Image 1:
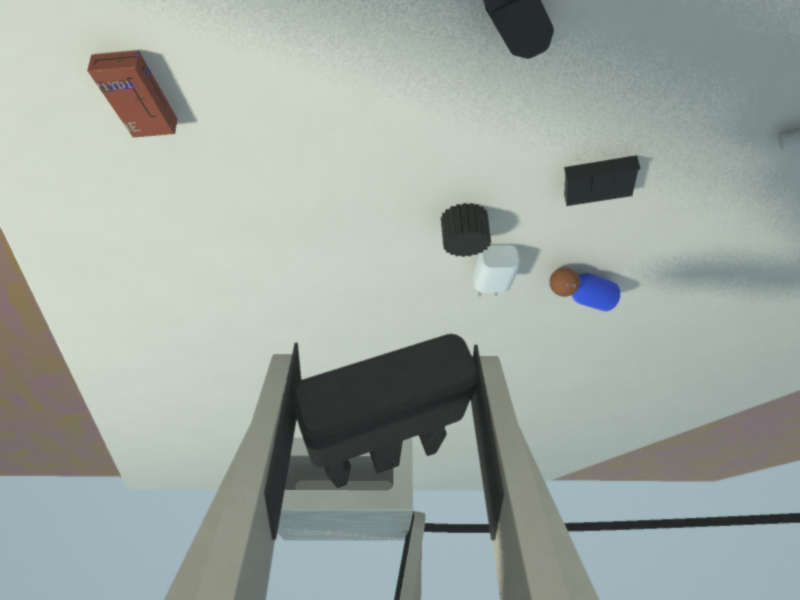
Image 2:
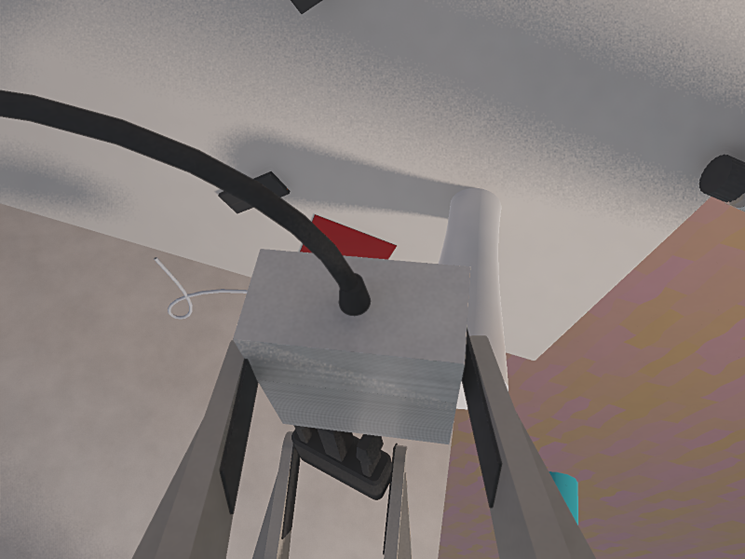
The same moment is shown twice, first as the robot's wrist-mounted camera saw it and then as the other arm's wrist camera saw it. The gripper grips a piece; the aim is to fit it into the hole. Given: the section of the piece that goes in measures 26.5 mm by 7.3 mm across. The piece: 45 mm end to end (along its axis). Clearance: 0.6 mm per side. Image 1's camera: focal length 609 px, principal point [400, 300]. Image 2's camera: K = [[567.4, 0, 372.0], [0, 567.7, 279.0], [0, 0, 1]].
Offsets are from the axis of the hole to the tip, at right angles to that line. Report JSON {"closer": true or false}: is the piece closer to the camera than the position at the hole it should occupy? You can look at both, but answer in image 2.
{"closer": false}

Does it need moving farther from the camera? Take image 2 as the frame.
No.

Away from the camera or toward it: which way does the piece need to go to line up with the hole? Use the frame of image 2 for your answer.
toward

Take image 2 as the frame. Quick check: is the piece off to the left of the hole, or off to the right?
It's off to the left.
